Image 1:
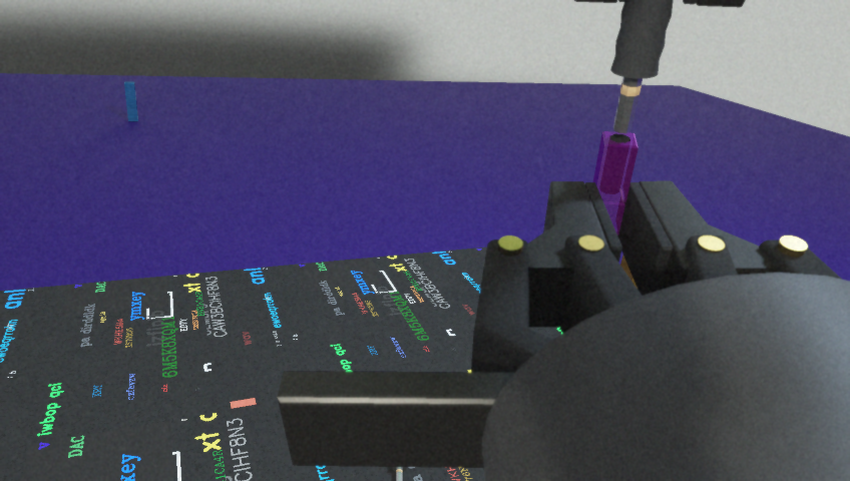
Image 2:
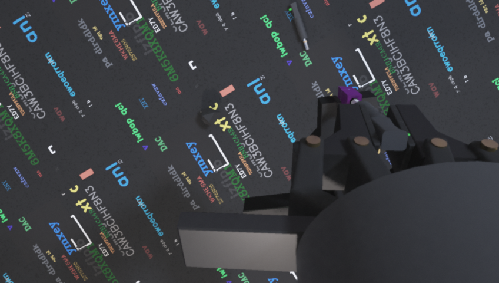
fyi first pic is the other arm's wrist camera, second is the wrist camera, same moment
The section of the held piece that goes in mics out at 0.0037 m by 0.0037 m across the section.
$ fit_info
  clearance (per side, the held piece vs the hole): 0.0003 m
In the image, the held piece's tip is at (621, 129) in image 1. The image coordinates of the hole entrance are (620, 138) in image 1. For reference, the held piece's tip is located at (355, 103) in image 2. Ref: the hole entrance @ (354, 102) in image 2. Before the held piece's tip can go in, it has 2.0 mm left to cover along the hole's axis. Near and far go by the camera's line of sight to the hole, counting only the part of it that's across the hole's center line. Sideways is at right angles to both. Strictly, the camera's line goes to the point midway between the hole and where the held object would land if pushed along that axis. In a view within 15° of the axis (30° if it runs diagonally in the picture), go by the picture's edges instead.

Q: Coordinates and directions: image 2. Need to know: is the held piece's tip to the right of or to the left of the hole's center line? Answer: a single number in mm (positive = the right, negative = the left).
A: 0
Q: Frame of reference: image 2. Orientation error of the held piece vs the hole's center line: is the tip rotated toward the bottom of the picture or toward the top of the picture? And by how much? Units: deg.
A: 0 degrees
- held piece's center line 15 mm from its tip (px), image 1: (636, 61)
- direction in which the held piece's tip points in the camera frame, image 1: [0.01, 0.81, 0.59]
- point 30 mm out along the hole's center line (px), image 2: (371, 118)
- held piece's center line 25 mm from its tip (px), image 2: (369, 116)
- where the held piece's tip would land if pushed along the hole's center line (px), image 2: (354, 102)
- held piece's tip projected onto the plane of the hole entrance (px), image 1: (620, 138)
